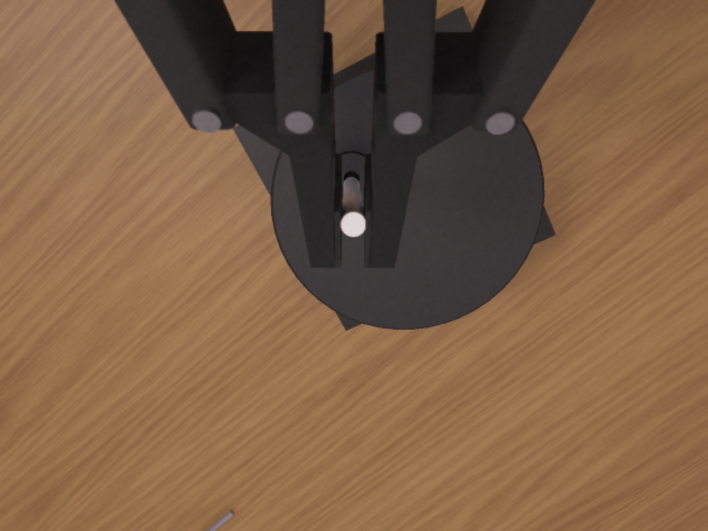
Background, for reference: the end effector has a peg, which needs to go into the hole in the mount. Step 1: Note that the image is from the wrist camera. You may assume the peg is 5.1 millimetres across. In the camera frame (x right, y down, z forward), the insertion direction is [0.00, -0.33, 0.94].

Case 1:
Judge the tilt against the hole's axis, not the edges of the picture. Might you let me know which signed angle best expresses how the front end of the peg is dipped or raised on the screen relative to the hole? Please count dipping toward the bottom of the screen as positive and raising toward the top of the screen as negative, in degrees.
+5°

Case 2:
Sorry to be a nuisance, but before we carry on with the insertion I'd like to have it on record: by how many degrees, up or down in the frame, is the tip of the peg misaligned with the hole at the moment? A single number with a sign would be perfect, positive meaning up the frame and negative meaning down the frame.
-5°
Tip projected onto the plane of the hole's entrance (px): (351, 177)
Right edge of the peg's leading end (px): (359, 184)
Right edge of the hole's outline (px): (359, 178)

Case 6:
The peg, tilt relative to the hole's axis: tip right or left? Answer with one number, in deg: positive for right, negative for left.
0
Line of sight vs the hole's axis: 11 degrees
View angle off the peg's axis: 7 degrees
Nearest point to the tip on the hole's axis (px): (351, 186)
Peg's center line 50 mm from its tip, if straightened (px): (350, 225)
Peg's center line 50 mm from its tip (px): (352, 208)
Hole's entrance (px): (351, 178)

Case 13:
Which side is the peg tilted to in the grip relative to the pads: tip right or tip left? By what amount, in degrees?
Left, 1 degree
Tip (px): (351, 184)
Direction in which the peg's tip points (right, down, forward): [-0.01, -0.25, 0.97]
